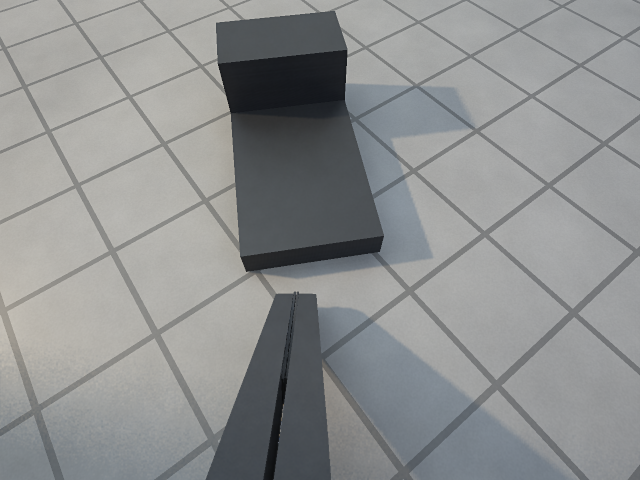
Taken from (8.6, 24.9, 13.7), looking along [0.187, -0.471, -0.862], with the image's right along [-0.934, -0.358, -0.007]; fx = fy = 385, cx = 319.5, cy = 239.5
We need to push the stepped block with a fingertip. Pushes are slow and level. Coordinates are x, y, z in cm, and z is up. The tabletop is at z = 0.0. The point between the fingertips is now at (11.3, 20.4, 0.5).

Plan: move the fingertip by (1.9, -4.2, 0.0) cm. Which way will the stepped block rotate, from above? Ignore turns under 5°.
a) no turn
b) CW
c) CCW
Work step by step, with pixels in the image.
The push goes from (296, 302) to (294, 199).
In the image, it goes mostly up.
The center of mass is at (290, 120). Projected to the push's height, it's at (292, 132).
The push's line passes through the center of mass.
Pushing up, through the center of mass, slides it with almost no turn.
Answer: a

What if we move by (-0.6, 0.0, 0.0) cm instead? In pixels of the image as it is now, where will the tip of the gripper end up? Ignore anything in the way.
(311, 307)

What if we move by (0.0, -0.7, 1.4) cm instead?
(302, 268)
